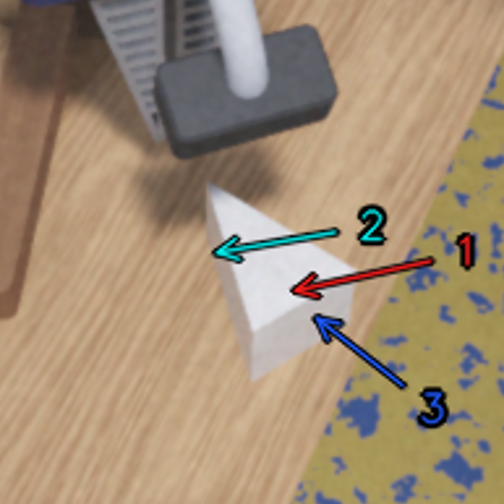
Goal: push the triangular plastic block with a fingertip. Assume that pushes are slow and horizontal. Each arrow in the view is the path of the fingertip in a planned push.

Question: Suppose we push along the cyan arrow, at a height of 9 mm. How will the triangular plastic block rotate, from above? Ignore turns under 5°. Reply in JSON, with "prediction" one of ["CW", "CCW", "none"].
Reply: {"prediction": "CCW"}

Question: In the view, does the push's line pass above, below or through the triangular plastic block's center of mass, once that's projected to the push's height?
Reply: Above it

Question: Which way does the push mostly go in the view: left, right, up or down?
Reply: left

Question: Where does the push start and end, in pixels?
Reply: From (335, 232) to (217, 252)
